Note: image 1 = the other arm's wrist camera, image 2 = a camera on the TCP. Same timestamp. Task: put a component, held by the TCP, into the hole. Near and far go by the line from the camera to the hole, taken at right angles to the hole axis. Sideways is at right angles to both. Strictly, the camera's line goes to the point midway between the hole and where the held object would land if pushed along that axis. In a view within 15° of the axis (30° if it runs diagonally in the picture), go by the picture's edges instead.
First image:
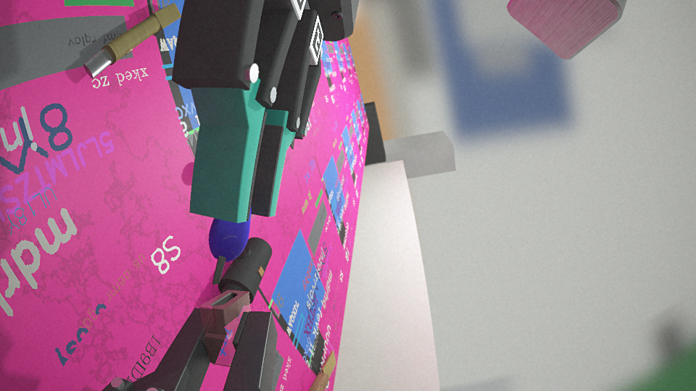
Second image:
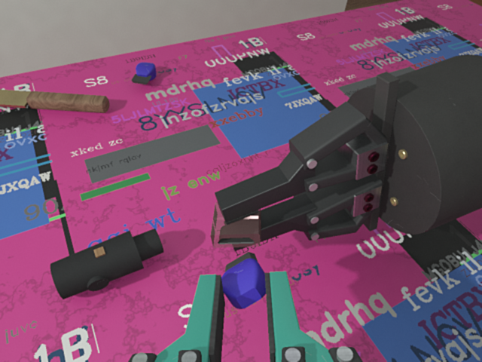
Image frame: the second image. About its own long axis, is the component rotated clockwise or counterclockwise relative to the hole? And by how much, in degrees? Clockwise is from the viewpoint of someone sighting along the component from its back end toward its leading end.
23° counterclockwise
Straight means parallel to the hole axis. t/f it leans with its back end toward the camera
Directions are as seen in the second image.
true
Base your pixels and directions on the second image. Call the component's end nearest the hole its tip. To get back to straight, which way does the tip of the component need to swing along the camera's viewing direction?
Toward the camera
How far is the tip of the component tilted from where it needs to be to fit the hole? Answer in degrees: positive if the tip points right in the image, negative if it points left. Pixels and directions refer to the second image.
-9°
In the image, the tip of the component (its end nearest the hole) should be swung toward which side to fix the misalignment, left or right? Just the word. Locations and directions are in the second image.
right
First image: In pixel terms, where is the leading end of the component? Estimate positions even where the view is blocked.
(217, 273)
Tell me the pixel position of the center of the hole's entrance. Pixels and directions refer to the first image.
(226, 298)
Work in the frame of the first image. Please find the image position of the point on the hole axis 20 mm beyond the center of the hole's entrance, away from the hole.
(221, 246)
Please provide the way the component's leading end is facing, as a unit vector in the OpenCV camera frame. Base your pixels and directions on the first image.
[-0.40, 0.90, 0.17]
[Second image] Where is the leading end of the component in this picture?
(238, 260)
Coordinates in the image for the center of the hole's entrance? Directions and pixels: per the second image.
(235, 240)
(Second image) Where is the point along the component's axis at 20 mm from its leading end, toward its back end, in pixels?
(244, 282)
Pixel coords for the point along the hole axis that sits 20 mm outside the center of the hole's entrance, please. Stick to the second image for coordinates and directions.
(233, 276)
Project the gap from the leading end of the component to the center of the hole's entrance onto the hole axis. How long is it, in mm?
10 mm
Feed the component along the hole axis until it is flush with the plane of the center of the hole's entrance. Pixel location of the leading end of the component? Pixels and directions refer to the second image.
(239, 242)
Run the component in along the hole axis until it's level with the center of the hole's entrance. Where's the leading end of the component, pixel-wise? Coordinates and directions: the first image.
(220, 299)
